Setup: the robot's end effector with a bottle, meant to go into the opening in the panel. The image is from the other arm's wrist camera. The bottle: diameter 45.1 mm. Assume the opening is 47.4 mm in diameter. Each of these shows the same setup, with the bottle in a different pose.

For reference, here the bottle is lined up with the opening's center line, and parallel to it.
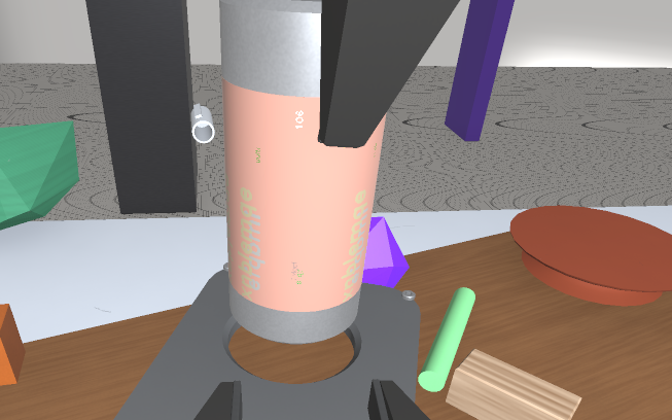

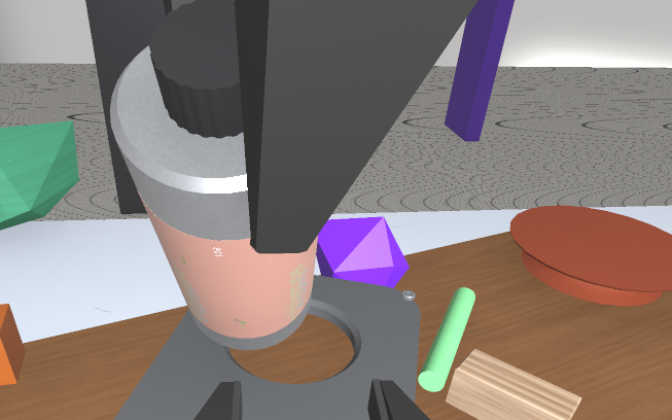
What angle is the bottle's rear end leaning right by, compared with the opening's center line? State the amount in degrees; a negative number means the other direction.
-2.0
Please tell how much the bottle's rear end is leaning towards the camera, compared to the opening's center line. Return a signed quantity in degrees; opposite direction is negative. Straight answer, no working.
31.3
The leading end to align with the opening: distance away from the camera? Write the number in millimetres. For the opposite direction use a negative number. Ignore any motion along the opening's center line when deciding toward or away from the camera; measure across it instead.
-8
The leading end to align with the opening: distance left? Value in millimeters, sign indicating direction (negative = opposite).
-16
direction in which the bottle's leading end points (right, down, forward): [0.01, 0.38, 0.93]

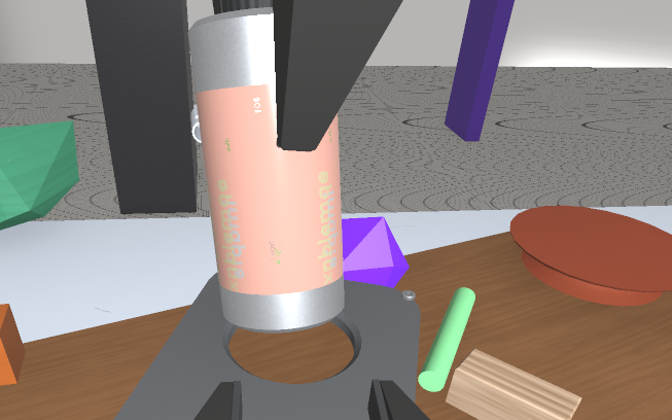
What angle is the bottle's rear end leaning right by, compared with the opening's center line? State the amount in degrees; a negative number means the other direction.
-6.7
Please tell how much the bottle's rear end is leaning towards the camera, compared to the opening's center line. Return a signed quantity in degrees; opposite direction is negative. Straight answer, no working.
-15.4
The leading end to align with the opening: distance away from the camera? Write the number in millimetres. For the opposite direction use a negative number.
-6
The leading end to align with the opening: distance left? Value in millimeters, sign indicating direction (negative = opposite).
-3
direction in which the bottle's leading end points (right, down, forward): [0.08, 0.93, 0.36]

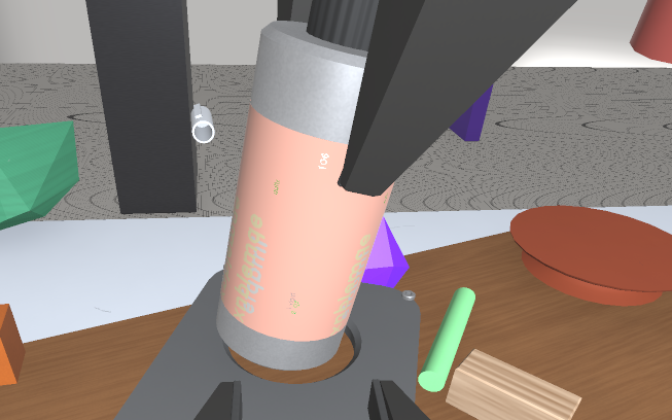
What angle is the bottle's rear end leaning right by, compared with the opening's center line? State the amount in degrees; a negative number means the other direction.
9.4
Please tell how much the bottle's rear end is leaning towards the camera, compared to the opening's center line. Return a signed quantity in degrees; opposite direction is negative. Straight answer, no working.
-1.0
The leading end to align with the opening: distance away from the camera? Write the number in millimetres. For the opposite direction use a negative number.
3
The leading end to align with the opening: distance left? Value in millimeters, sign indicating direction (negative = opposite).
-5
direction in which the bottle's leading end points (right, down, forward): [-0.19, 0.79, 0.58]

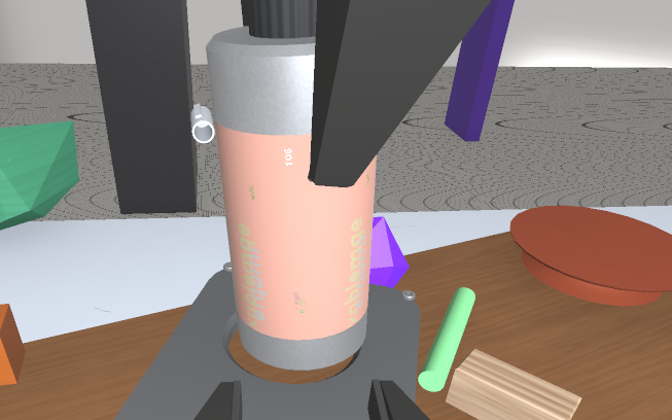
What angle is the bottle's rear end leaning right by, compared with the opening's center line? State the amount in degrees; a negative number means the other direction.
-4.5
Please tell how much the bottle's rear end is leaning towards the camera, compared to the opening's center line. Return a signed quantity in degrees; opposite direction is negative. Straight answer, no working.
-0.8
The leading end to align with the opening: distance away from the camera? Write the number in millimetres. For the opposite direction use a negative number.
4
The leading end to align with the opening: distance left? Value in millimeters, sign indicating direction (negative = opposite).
4
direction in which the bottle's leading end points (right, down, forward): [0.05, 0.81, 0.58]

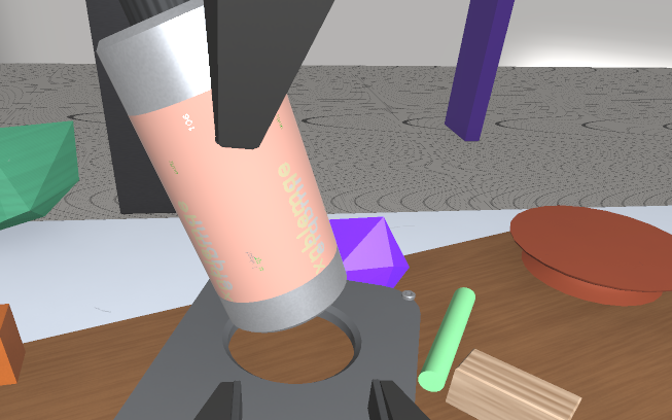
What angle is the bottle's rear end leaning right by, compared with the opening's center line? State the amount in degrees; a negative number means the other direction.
-21.7
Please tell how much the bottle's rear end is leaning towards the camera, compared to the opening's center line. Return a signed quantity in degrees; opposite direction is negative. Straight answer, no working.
-1.9
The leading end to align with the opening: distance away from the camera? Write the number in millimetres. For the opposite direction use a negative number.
-6
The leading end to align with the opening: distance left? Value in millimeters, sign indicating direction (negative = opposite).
-2
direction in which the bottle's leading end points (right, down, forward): [0.34, 0.78, 0.52]

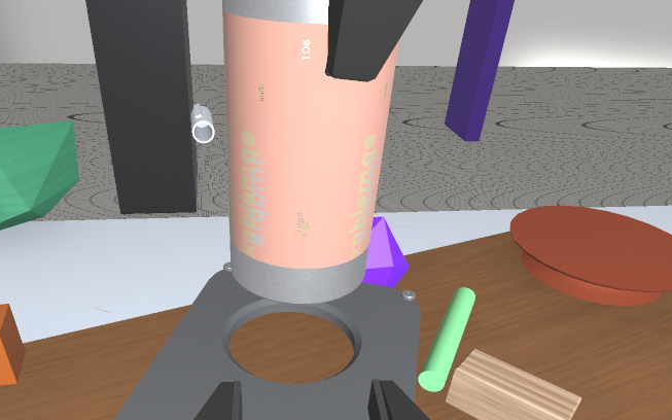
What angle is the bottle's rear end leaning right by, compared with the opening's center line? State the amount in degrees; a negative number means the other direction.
-0.1
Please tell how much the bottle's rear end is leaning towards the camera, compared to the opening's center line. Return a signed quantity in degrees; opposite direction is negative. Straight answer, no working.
0.0
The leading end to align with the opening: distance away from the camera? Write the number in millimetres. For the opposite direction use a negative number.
-1
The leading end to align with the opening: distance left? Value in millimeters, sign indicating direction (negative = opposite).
1
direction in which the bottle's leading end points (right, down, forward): [-0.03, 0.80, 0.60]

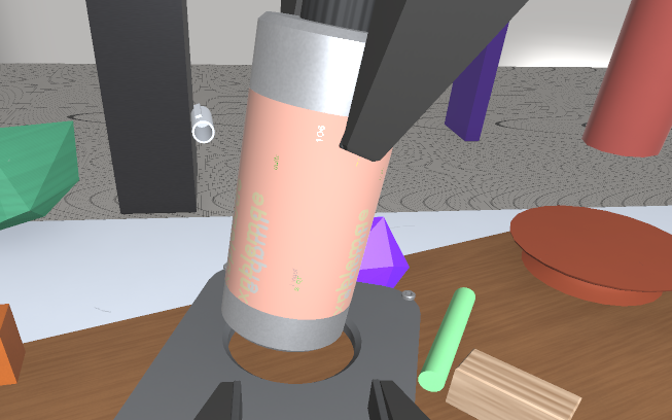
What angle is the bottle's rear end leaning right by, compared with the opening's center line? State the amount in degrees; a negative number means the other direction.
7.6
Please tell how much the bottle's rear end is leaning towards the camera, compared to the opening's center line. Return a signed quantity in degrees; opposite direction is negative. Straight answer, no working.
-5.4
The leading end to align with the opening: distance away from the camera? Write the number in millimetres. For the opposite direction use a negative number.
-3
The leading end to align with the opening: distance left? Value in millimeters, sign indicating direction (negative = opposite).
-4
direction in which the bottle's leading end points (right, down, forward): [-0.16, 0.84, 0.52]
